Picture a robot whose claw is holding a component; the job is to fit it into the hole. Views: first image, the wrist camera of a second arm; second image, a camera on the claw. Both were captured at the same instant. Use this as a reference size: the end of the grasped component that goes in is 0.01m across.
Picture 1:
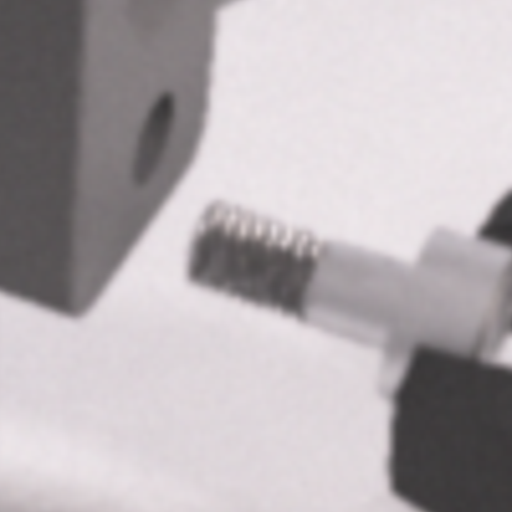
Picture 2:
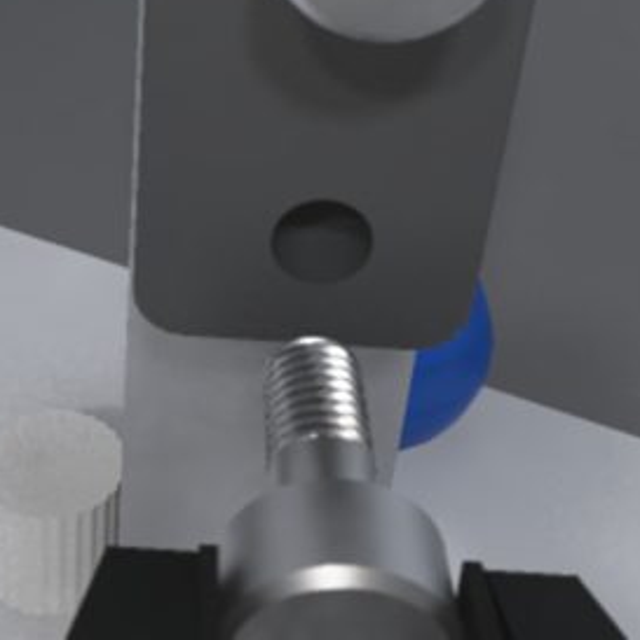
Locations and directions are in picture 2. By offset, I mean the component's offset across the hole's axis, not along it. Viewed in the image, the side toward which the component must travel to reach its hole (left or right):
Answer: Right
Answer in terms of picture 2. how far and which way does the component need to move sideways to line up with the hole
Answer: 2 mm right
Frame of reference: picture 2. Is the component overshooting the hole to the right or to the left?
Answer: left
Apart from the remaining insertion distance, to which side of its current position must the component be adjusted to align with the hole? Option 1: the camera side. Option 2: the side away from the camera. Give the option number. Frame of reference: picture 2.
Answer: 1
